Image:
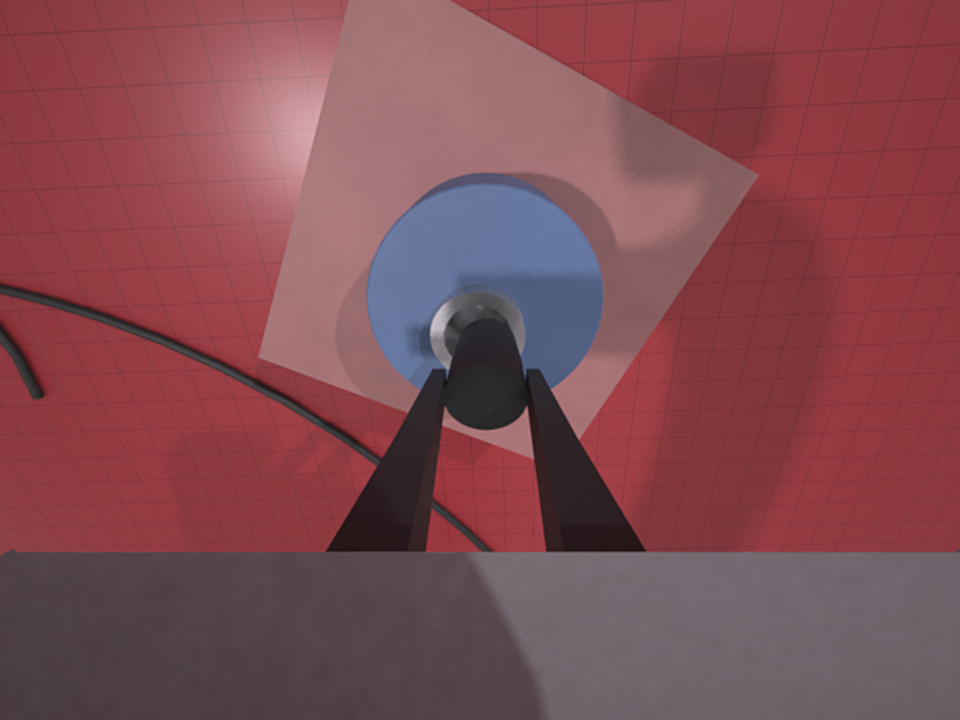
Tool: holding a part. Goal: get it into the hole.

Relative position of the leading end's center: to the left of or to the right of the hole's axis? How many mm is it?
Right, 2.6 mm

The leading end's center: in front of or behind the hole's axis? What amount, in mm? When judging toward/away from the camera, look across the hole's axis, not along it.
Behind, 0.2 mm

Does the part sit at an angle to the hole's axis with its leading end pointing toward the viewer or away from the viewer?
Toward

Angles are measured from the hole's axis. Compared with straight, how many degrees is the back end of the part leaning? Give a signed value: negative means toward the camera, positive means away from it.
+7.6°
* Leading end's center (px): (487, 343)
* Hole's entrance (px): (477, 337)
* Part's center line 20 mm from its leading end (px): (486, 388)
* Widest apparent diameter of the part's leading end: 57 px
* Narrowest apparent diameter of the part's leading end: 48 px
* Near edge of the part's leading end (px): (487, 318)
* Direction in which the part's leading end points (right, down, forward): [0.02, -0.56, 0.83]
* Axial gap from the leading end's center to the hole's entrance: 3.2 mm
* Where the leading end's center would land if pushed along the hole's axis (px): (487, 338)
